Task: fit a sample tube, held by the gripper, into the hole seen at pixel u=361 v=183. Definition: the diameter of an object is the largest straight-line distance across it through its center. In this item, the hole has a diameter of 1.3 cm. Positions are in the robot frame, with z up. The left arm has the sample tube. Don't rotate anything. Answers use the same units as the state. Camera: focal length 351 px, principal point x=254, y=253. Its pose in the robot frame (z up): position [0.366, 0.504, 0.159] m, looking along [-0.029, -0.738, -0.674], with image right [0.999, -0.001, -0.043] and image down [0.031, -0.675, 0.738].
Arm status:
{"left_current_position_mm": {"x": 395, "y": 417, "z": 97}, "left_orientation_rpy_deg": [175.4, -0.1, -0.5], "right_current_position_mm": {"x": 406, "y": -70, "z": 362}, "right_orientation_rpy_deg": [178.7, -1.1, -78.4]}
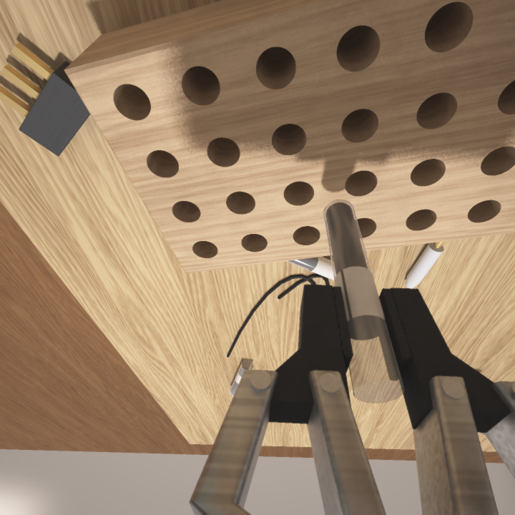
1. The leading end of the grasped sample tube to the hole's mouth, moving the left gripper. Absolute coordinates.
{"x": 405, "y": 420, "z": 83}
